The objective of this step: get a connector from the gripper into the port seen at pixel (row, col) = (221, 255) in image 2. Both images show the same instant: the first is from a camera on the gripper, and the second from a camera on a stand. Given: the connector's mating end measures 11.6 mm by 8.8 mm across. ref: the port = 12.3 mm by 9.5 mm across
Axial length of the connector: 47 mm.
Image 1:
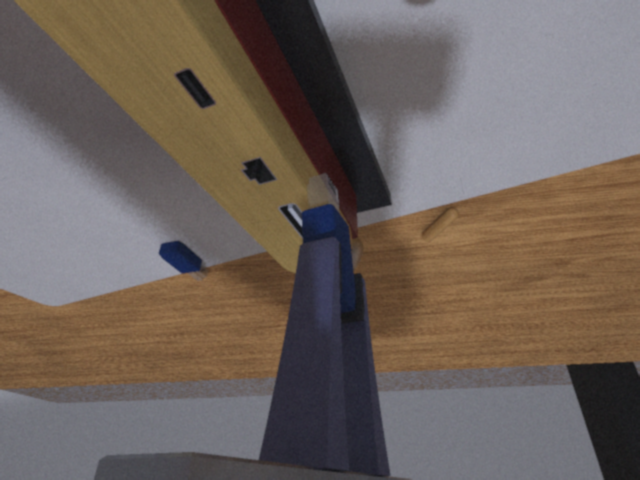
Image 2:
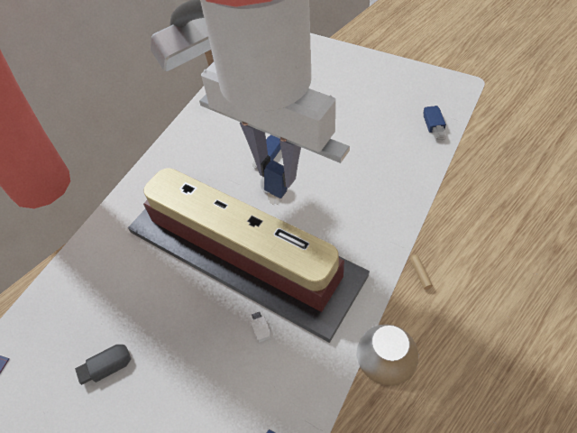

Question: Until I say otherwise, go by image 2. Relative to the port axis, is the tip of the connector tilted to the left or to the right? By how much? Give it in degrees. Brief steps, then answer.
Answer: Tip at (274, 200)
30 mm back along its center line: (276, 180)
If it were straight, that would be at (271, 179)
The difference has a component of 3.9 px to the right
At about 1.18 px/mm, that's 3.9 / 1.18 = 3.3 mm
Its tail end leans asin(3.3 / 30) = 6° that way, so its tip points to the left
Answer: 6° left
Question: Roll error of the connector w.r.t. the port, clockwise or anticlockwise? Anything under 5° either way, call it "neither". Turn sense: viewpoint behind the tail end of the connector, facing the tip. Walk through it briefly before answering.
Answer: Across its tip, its midline runs from (269, 197) to (280, 203)
Matched to the port, that would run from (269, 197) to (280, 203)
So it's rolled about 0°
Answer: neither
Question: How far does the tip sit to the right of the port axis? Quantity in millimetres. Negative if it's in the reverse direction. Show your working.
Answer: Tip at (274, 200), port at (255, 221)
Gap along the axis ≈ 8.1 mm
Pushed straight in, it lands at (275, 205)
Its miss has a component of 23.1 px to the right
Scale that way ≈ 1.11 px/mm
Offset = 23.1 / 1.11 = 20.8 mm
Answer: 20.8
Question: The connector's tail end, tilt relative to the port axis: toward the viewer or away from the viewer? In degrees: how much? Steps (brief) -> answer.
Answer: Tip at (274, 200)
30 mm back along its center line: (276, 180)
If it were straight, that would be at (271, 179)
The difference has a component of 1.5 px toward the viewer
At about 0.92 px/mm, that's 1.5 / 0.92 = 1.6 mm
Its tail end leans asin(1.6 / 30) = 3° that way, so its tip points away from the viewer
Answer: 3° toward
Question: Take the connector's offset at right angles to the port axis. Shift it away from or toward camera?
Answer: Toward
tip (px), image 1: (323, 183)
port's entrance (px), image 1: (259, 171)
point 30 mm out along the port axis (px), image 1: (250, 236)
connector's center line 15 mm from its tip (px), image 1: (326, 218)
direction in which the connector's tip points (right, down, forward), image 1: [-0.07, -0.88, 0.46]
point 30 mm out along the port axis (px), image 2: (250, 201)
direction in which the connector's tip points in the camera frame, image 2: [-0.05, 0.54, 0.84]
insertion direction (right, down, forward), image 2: [0.06, 0.57, 0.82]
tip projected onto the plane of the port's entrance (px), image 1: (323, 167)
